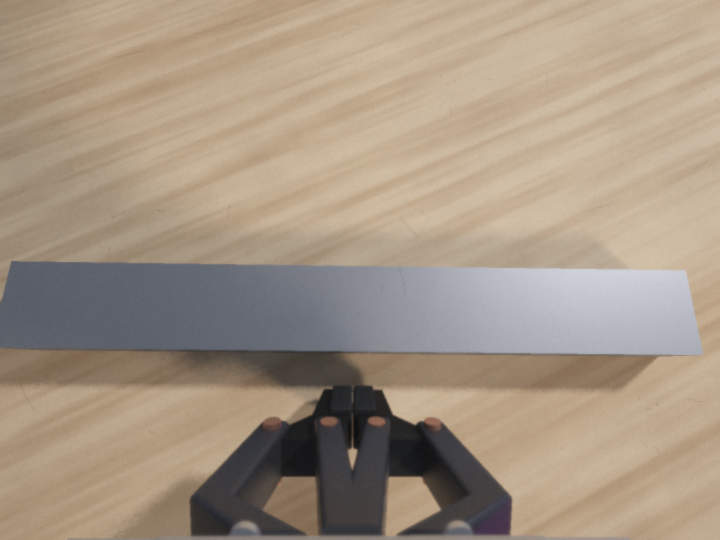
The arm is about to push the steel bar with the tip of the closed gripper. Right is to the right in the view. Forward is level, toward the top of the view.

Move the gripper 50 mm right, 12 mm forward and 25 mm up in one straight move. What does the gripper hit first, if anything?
Nothing

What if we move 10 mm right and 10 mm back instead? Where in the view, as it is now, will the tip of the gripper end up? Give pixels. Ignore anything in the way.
[383, 434]
